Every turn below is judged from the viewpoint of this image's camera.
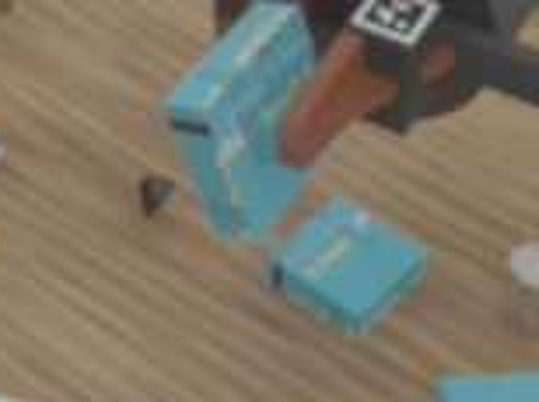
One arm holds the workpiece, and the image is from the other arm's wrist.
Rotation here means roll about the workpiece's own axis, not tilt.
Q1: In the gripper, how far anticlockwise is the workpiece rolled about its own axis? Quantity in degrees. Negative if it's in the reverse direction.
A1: 19
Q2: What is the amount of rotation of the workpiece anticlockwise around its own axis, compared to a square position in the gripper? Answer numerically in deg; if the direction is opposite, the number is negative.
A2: 19
